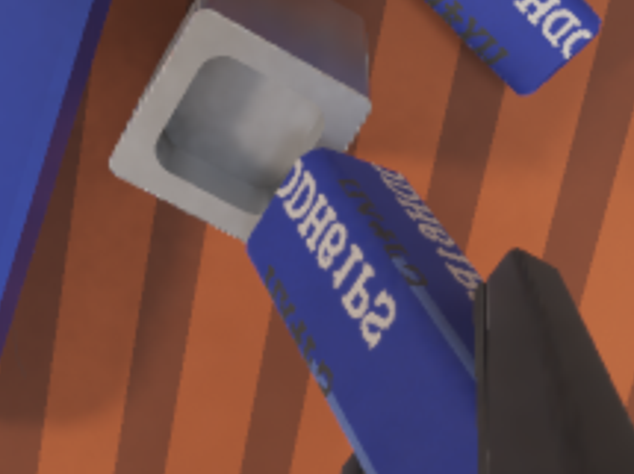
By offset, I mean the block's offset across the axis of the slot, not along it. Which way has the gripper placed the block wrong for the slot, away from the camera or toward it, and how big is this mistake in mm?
Away from the camera, 5.6 mm.
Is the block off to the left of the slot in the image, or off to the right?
It's off to the right.
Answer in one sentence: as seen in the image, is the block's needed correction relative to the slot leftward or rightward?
Its needed correction is leftward.
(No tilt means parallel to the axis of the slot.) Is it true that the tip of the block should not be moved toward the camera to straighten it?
Yes
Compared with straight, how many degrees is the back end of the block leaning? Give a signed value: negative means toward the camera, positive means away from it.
+11°
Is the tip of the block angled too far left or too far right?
Too far left
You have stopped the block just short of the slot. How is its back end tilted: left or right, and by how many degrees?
Right, 24°
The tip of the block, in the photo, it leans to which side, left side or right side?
left
